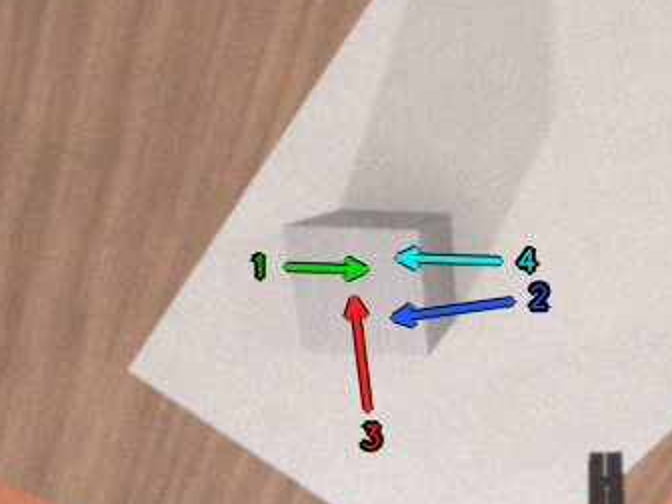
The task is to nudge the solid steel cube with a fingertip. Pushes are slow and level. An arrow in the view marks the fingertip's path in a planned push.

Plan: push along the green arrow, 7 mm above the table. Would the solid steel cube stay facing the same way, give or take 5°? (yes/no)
yes
